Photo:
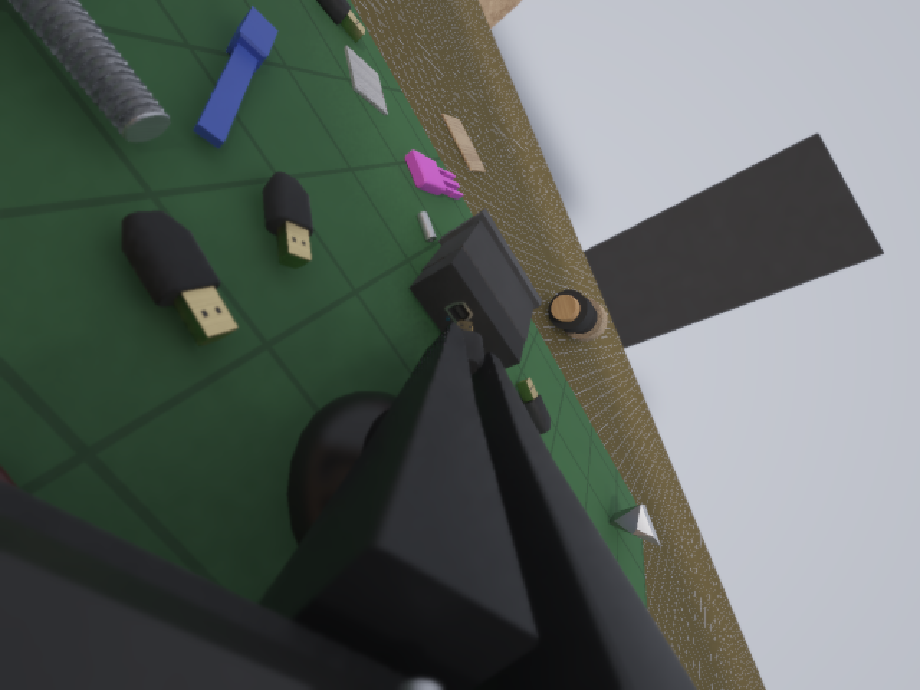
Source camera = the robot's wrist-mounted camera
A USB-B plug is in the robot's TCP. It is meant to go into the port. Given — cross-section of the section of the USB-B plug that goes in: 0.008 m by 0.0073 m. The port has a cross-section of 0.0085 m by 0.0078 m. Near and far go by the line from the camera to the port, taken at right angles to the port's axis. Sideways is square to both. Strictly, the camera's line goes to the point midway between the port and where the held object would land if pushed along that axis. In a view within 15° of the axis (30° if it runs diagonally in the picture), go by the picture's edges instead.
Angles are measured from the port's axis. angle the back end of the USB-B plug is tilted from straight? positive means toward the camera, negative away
+10°

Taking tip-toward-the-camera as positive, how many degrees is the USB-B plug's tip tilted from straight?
-10 degrees

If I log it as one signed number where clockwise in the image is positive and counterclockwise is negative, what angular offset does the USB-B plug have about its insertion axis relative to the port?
-43°

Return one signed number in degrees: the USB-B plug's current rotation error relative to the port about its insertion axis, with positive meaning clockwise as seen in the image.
-43

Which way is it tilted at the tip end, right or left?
left

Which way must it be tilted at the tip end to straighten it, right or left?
right

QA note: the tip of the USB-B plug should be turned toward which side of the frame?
Right

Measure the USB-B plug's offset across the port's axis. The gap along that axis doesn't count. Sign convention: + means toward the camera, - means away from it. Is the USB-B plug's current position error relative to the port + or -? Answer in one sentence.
The error is -.

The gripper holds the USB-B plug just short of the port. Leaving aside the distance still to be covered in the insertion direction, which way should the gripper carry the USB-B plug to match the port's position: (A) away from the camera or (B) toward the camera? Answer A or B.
B

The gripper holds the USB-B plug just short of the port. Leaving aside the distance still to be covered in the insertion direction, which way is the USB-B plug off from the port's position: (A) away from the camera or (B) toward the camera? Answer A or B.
A

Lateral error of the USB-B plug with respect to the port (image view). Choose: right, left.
Right

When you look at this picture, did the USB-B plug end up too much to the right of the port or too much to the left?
right

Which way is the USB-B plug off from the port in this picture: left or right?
right
